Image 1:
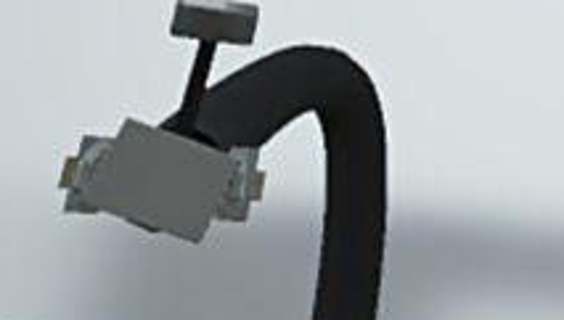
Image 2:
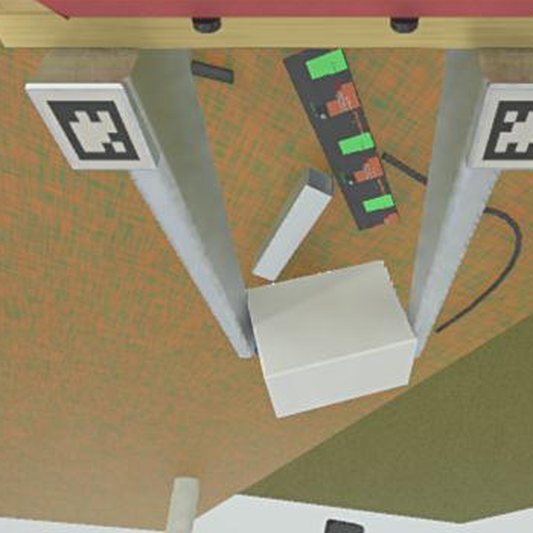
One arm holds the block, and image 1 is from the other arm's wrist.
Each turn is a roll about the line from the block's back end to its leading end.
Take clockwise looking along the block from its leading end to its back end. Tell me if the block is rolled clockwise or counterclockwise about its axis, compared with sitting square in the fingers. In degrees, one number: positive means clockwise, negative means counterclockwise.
16
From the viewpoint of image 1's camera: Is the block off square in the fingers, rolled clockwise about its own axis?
Yes
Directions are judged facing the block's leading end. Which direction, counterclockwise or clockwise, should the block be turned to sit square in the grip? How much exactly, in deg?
Counterclockwise, 16°
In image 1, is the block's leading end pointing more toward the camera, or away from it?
Toward
